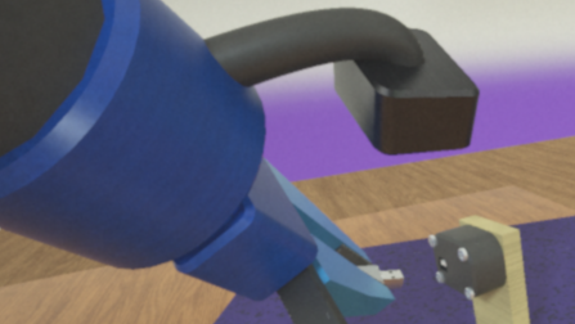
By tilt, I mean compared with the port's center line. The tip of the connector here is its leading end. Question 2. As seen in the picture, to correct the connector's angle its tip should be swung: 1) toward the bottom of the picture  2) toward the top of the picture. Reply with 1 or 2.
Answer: 2
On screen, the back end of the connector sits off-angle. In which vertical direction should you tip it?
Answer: Down
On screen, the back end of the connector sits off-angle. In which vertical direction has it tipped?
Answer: Up
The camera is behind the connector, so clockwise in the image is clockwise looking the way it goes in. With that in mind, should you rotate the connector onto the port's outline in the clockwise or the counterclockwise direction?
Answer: Rotate it in the counterclockwise direction.
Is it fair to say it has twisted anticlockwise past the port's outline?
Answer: No
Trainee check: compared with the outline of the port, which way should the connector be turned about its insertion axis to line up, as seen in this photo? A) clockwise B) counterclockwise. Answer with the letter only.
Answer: B
